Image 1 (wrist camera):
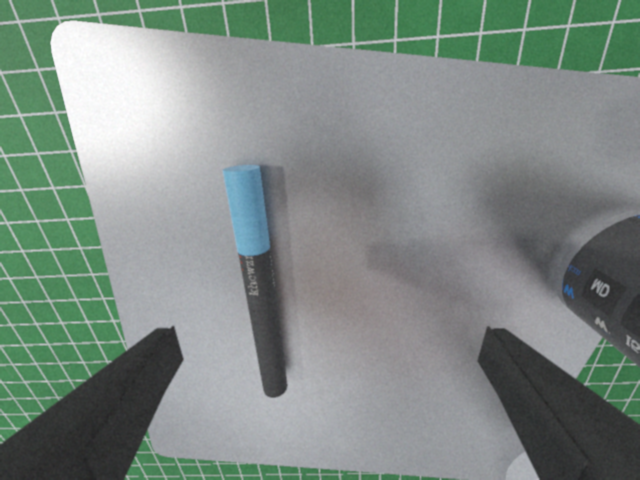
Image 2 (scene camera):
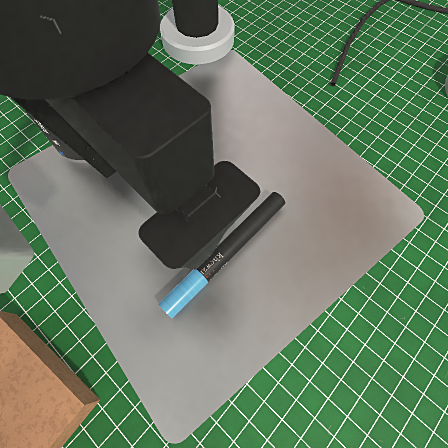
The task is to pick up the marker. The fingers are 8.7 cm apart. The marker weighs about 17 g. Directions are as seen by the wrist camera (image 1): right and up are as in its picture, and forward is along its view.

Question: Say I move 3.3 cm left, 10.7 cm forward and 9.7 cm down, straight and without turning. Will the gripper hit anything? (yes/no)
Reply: no

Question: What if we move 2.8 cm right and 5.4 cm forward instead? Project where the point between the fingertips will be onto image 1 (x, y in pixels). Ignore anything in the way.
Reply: (384, 302)

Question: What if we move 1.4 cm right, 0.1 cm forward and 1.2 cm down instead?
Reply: (377, 383)
